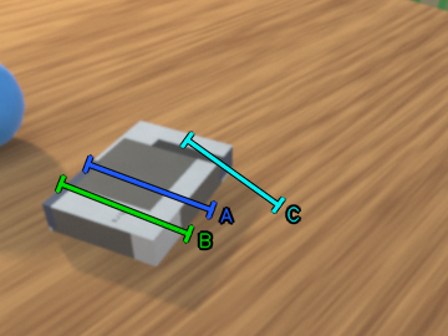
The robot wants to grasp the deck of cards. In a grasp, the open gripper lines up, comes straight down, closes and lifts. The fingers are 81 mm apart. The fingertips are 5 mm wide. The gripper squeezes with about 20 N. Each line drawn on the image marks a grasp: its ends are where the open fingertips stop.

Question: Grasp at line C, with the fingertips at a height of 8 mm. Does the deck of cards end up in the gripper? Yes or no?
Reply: No
